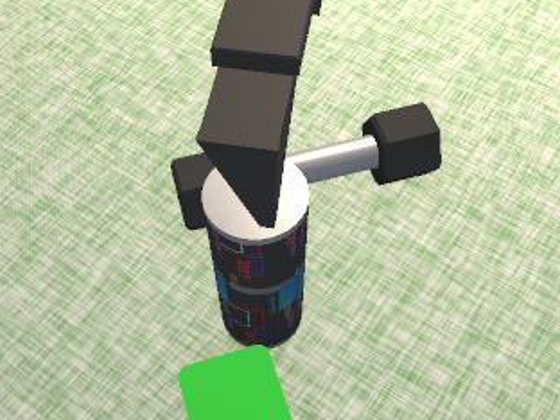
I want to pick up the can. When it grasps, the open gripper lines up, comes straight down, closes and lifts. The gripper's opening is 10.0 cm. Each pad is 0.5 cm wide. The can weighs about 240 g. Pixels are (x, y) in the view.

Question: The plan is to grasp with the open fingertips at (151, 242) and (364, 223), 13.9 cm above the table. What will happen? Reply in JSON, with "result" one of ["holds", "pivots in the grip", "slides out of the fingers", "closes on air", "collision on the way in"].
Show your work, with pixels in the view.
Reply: Way in: clear.
Between the pads: nothing. They close 0.5 cm short of it.
Answer: {"result": "closes on air"}
